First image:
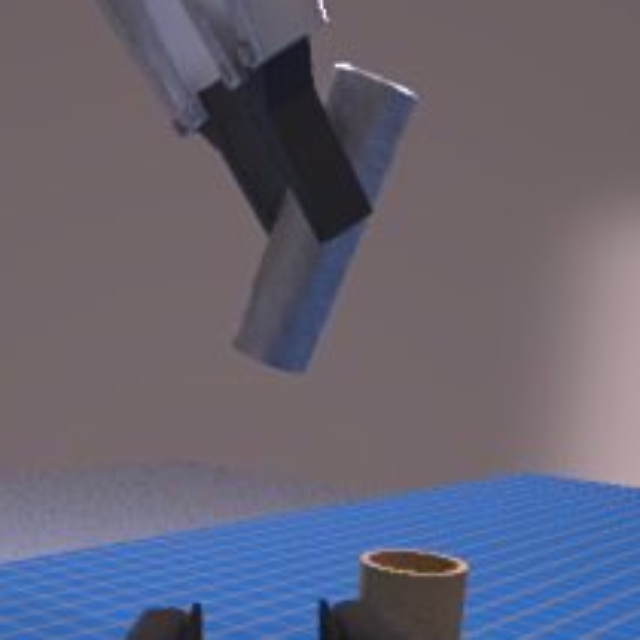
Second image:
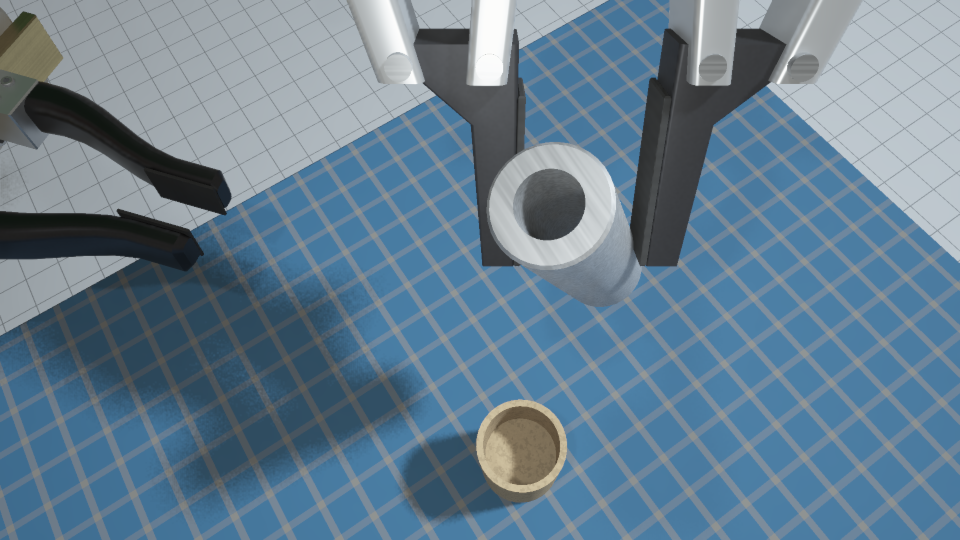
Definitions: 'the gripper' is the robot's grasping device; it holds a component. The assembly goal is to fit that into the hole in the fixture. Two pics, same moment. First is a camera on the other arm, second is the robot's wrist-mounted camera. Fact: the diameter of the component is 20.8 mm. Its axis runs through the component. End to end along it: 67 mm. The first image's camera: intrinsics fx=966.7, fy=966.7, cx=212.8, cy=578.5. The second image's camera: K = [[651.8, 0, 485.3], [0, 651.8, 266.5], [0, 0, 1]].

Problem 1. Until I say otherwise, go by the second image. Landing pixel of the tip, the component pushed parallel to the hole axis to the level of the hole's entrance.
(580, 329)

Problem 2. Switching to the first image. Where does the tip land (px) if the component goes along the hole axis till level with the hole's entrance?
(257, 545)

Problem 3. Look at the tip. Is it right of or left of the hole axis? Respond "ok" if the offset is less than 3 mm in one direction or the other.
left

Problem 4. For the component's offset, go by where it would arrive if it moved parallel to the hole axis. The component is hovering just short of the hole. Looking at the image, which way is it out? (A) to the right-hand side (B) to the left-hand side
B

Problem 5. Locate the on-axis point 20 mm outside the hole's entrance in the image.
(421, 485)

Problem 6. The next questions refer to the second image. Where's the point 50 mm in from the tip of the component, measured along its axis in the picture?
(567, 226)

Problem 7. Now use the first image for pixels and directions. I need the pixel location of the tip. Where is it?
(267, 356)

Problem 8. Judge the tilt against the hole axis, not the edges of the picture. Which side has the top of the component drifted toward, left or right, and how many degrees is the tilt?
Right, 19°

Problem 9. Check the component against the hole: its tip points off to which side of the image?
Left

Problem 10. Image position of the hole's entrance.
(413, 561)

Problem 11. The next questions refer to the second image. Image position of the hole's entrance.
(521, 444)

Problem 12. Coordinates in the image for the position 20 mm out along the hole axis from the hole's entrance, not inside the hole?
(522, 433)

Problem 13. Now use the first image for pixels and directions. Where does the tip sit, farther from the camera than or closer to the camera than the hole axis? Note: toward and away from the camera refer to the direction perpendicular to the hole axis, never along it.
farther

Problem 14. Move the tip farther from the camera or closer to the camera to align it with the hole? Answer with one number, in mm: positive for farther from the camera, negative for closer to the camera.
-5.6

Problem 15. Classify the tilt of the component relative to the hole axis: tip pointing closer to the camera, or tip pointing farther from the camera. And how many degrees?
farther, 9 deg

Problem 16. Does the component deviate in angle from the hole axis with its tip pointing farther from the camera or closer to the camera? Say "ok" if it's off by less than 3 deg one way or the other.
farther

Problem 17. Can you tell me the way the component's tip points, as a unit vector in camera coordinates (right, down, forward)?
[-0.35, 0.84, 0.41]

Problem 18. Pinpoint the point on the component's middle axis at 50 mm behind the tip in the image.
(346, 158)

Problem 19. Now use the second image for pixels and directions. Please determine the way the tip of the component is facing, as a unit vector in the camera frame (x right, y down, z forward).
[0.29, 0.14, 0.95]

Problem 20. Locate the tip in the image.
(599, 266)
